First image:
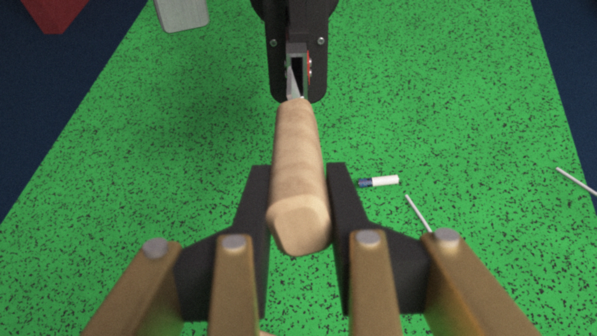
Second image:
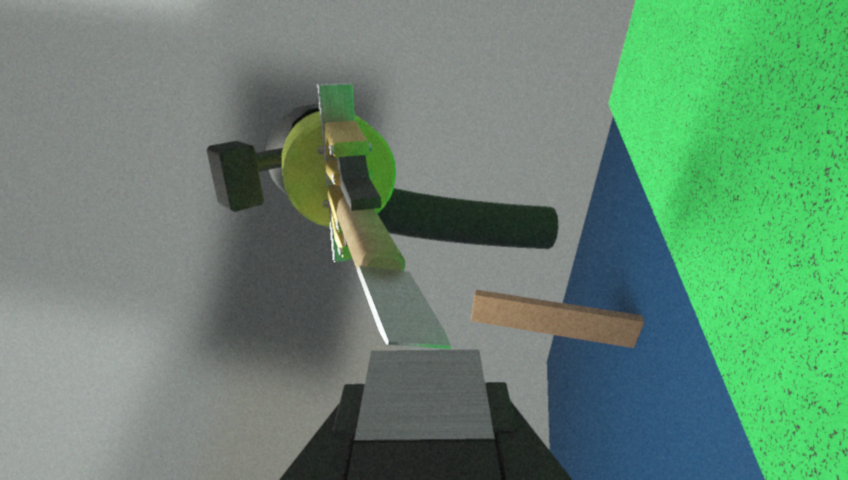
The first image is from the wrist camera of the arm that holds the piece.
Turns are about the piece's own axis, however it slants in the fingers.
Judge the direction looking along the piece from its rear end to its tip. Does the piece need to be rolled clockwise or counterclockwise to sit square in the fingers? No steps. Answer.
Clockwise
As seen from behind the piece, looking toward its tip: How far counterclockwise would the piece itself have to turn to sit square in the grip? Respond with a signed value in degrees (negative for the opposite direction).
-16
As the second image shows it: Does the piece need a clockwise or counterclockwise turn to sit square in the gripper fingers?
Counterclockwise
